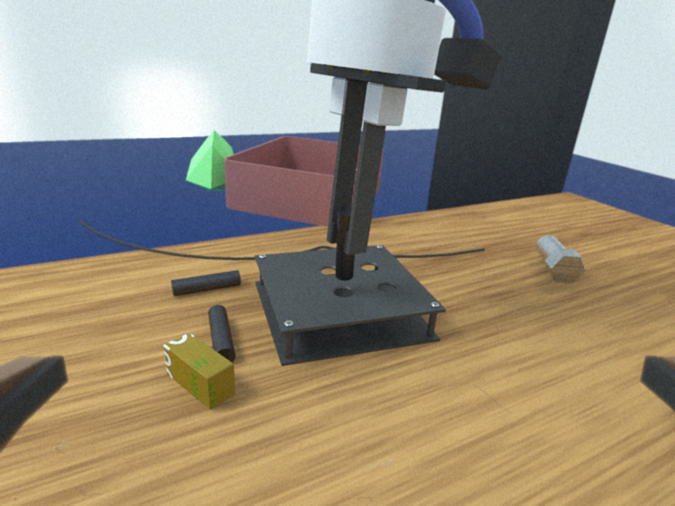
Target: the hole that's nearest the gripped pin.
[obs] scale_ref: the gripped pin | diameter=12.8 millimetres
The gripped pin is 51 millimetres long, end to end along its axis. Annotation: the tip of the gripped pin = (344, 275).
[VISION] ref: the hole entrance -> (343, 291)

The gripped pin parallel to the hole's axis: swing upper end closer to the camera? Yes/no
No

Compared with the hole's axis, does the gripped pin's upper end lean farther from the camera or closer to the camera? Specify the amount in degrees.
Closer, 12 deg

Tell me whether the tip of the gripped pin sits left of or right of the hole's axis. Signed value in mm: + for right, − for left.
-0.2

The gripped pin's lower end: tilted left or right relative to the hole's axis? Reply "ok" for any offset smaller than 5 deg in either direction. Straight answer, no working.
ok

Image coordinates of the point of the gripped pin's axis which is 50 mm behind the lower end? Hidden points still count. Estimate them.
(347, 212)

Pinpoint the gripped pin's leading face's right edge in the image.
(353, 275)

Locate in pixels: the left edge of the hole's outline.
(333, 290)

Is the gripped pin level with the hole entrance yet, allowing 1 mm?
No

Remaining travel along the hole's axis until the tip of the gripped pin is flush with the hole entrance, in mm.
13.1 mm

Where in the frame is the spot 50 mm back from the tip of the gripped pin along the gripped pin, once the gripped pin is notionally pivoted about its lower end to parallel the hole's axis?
(349, 206)

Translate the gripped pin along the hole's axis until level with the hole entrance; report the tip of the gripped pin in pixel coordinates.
(343, 291)
